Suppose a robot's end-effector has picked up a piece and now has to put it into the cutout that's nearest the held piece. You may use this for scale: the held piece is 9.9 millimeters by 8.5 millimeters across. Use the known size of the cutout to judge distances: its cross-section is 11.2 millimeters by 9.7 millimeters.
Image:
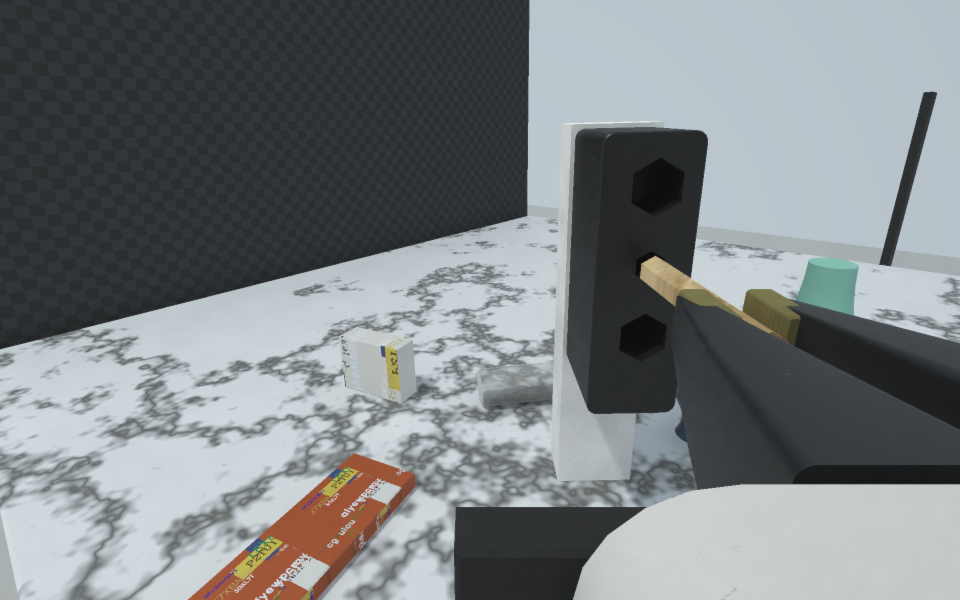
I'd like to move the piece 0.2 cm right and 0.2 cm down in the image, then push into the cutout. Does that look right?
Not yet. Tilt the piece's rear end 4 degrees left, pivoting on its tip. Then make that move, and guide it straight in.
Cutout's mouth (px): [650, 266]
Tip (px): [653, 270]
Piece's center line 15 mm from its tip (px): [674, 285]
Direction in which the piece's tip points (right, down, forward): [-0.07, -0.34, 0.94]
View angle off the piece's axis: 29 degrees
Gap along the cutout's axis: 1.0 cm
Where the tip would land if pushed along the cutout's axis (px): [644, 262]
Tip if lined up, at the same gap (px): [659, 275]
